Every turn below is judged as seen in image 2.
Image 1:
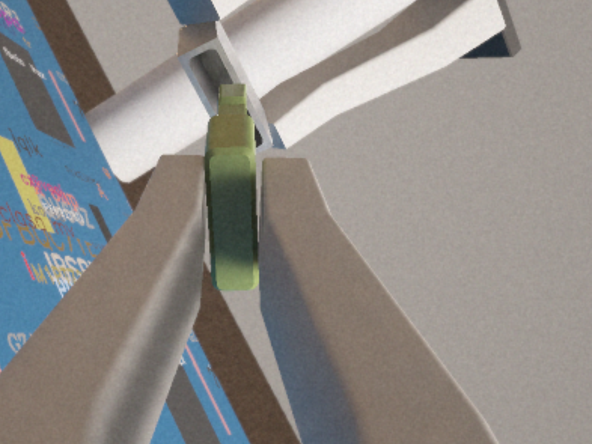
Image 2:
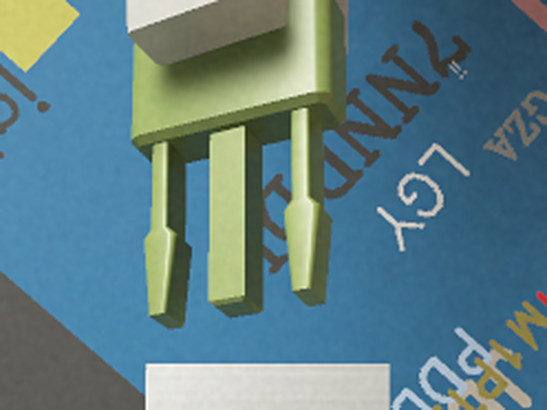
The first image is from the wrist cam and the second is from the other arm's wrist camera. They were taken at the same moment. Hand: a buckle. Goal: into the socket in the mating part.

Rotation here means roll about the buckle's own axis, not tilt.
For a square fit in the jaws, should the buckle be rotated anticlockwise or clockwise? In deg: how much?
3.8° anticlockwise
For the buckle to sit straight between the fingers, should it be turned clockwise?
no
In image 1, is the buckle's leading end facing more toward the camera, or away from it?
away
